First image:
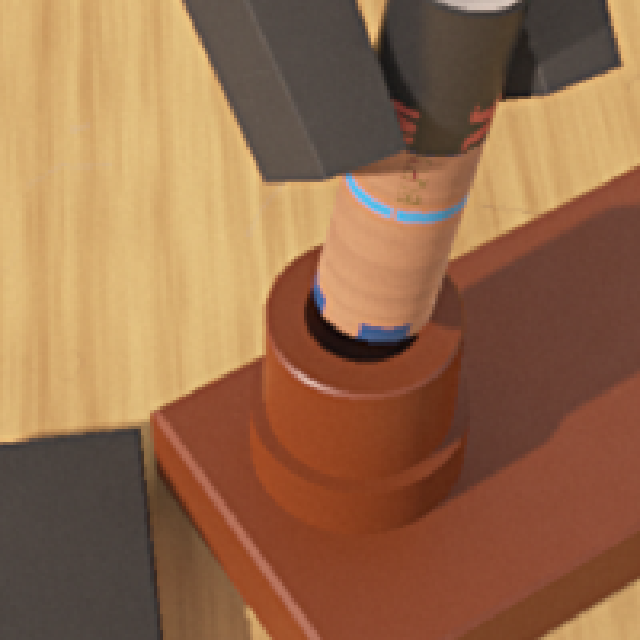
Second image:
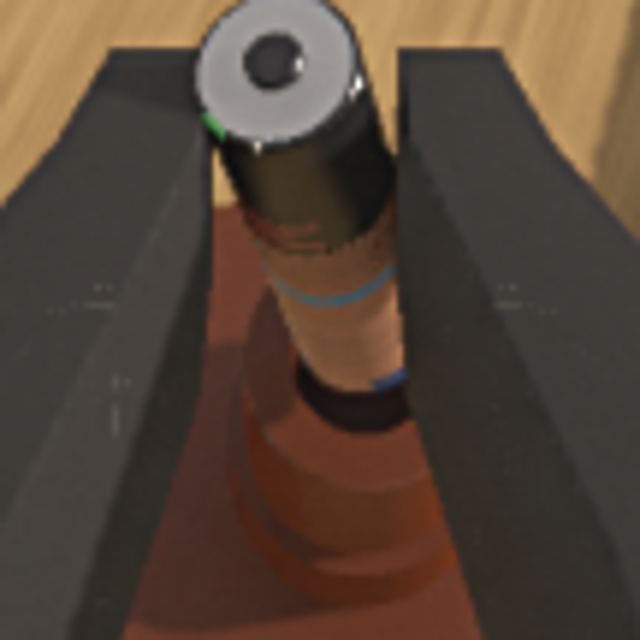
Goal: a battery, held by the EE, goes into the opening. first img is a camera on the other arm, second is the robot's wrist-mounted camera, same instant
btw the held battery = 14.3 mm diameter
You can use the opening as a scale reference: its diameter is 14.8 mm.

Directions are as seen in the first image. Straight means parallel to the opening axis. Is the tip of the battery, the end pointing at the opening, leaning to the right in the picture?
No

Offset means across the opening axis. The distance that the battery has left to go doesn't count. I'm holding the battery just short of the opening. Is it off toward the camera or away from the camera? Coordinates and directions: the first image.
It's off toward the camera.

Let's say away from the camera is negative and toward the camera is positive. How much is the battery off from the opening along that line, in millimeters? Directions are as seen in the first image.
+1.5 mm

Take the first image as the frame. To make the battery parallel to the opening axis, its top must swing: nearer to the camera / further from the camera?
Nearer

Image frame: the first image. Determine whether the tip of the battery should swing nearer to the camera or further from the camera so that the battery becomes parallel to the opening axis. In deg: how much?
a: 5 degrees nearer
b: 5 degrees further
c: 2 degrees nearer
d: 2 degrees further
b
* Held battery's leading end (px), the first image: [373, 297]
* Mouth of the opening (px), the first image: [364, 313]
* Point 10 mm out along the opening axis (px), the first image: [367, 262]
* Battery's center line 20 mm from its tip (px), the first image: [406, 178]
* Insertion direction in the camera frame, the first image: [-0.03, 0.61, 0.79]
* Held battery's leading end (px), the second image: [365, 317]
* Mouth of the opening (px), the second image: [364, 356]
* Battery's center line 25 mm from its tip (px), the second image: [324, 203]
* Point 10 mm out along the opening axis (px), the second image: [366, 315]
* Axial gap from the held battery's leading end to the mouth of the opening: 5.3 mm
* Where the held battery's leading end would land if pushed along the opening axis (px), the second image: [364, 338]
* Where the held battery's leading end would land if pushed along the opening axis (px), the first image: [371, 323]
